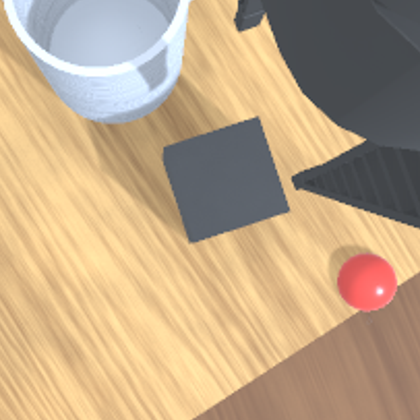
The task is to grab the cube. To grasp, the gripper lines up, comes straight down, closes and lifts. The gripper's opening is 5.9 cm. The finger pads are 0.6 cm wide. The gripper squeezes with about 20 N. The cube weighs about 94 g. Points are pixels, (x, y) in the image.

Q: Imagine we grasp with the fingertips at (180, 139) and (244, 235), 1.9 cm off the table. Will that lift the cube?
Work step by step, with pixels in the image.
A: Way in: clear.
The fingers overlap it by 2.8 cm from their tips.
Width at the pads: 5.0 cm
Once gripped, the pads press on it about 15° from head-on.
Weight: about 94 g
Center of mass: (221, 184), 0.5 cm horizontally from the middle of where it's gripped
The pads can hold that.
Answer: Yes
